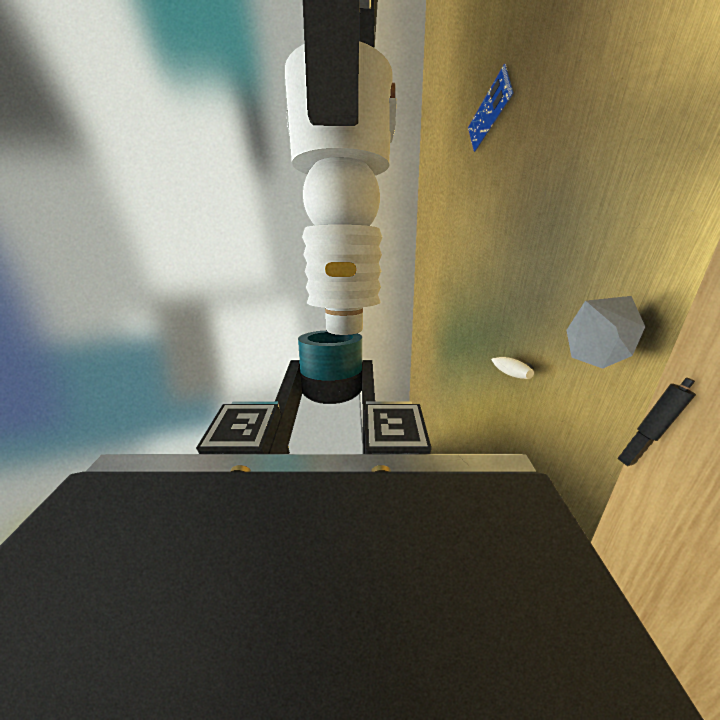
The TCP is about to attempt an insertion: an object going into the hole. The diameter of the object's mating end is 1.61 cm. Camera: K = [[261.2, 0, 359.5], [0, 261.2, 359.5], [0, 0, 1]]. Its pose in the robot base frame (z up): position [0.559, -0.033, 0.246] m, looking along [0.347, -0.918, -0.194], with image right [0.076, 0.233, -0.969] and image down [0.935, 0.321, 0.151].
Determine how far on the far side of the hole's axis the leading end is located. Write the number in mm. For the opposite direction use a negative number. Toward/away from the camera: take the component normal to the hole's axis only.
10.2
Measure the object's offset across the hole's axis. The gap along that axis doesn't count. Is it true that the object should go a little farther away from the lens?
No
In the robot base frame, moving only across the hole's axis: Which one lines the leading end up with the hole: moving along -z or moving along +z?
+z
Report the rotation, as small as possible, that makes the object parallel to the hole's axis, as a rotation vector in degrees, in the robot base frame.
[0, 0, 2]
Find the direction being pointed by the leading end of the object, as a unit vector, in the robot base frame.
[1.00, -0.04, 0.07]
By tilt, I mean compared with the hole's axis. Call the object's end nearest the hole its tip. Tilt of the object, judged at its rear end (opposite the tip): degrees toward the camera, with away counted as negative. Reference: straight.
2°
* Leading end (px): [344, 330]
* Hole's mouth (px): [330, 337]
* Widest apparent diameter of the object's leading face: 35 px
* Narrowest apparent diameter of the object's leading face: 9 px
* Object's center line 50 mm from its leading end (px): [341, 198]
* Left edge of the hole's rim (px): [307, 337]
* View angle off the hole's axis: 76°
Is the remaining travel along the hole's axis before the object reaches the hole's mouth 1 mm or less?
Yes
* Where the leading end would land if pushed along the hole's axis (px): [344, 331]
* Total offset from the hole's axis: 11.9 mm
